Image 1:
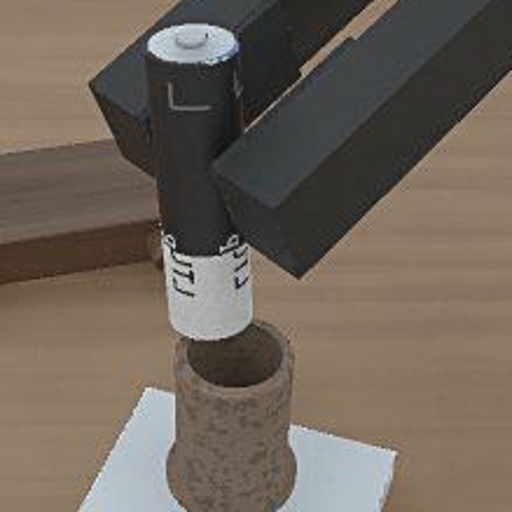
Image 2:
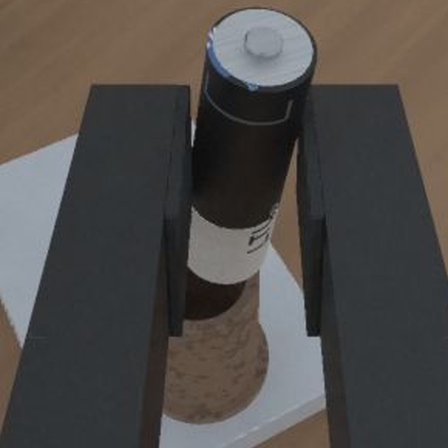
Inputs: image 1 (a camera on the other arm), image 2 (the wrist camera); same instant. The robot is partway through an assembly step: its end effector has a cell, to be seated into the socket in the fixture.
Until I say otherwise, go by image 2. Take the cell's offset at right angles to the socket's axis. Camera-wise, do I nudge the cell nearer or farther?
nearer

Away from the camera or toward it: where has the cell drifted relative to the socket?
Away from it

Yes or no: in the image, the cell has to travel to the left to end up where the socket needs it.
Yes

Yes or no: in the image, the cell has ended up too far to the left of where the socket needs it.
No

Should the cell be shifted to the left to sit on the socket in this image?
Yes

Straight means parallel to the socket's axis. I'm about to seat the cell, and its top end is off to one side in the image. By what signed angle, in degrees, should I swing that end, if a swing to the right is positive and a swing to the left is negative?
-6.6°

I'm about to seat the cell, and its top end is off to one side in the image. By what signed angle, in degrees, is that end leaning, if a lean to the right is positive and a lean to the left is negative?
6.6°

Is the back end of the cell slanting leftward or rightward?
It slants rightward.
